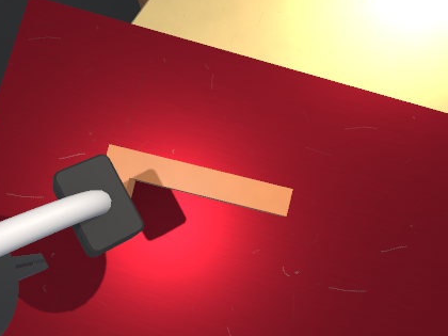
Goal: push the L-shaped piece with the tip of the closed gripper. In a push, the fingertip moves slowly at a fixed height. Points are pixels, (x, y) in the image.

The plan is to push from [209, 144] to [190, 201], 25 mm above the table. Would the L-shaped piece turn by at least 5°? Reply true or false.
true
